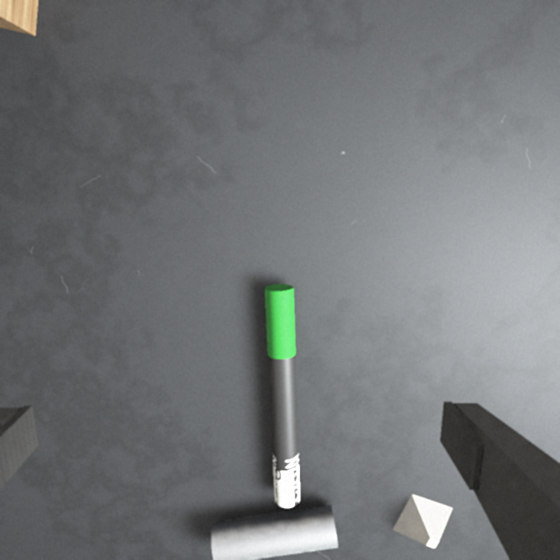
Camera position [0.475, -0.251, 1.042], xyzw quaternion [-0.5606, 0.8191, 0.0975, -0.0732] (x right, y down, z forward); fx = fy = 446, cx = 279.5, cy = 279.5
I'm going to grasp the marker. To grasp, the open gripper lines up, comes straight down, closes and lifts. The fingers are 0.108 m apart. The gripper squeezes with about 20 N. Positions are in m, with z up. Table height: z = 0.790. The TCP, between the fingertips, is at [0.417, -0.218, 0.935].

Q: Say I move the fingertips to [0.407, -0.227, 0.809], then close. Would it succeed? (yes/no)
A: no
